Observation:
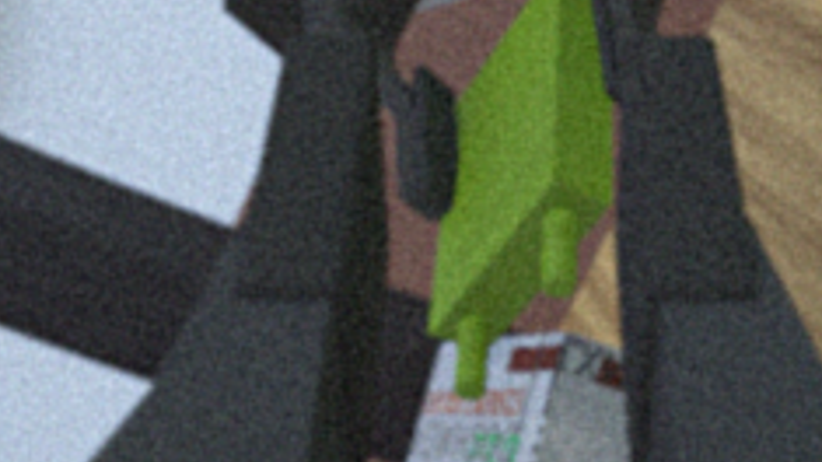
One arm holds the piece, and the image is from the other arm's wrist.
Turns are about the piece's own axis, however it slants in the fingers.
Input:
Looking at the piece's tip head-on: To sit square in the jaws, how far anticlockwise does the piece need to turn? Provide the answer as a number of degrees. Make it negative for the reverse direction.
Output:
-25.9
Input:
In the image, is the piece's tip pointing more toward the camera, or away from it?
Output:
toward
